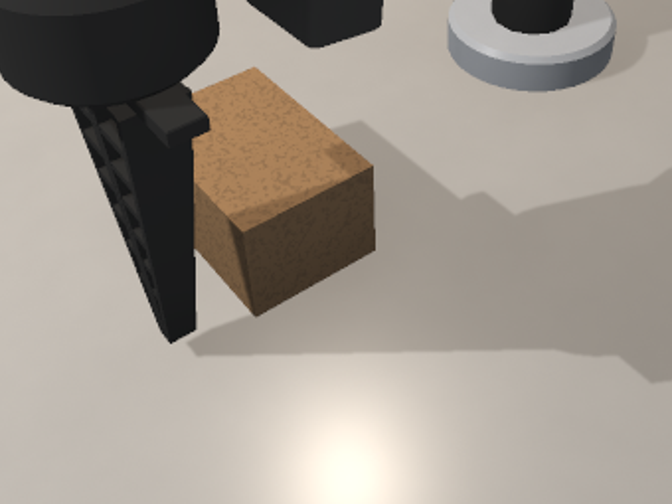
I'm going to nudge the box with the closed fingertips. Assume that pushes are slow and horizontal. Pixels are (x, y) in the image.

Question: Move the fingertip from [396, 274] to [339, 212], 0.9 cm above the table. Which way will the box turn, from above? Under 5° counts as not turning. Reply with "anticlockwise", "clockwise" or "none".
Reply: anticlockwise
